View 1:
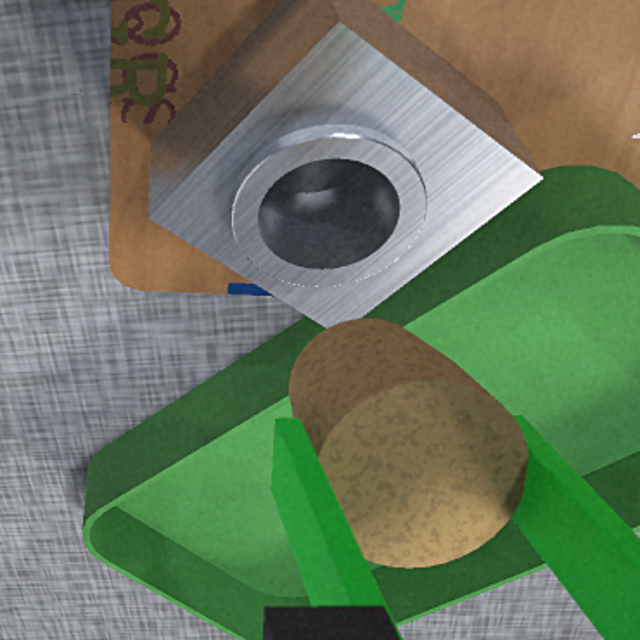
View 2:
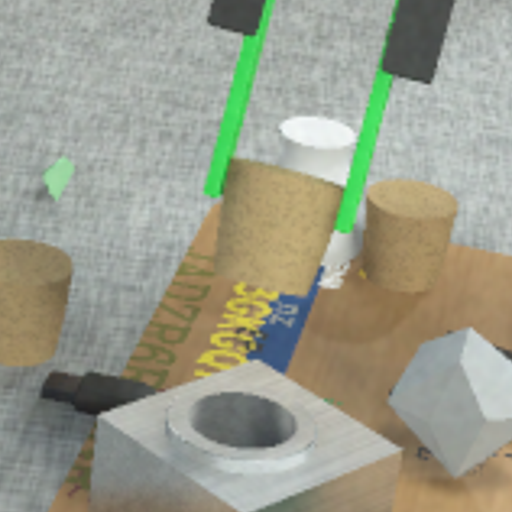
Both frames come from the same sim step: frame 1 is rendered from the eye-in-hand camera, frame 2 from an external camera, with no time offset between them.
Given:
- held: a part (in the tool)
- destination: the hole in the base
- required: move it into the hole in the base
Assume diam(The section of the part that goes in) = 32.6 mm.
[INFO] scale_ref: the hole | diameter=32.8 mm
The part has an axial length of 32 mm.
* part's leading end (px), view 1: (360, 384)
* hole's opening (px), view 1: (327, 216)
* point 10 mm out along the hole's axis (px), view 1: (334, 243)
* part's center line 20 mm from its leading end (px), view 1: (394, 437)
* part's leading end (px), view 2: (260, 282)
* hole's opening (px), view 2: (242, 420)
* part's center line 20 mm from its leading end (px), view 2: (278, 215)
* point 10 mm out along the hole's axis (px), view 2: (246, 391)
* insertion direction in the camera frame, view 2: [-0.14, 0.89, 0.44]
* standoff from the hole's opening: 48 mm
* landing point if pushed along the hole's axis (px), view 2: (240, 427)
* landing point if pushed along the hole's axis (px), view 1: (326, 231)
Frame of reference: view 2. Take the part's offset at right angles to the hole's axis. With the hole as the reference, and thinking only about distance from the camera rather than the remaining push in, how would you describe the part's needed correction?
Further from the camera
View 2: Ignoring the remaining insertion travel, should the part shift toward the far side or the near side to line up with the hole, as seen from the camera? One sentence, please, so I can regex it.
It should shift toward the far side.
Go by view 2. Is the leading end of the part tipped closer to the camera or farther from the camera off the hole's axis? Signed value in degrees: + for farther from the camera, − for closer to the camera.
-20
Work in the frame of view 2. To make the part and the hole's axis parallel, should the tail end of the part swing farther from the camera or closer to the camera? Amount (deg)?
20 deg closer
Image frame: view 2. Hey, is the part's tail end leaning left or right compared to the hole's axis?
right
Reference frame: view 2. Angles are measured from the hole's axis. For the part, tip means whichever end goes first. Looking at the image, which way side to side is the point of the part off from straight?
Left
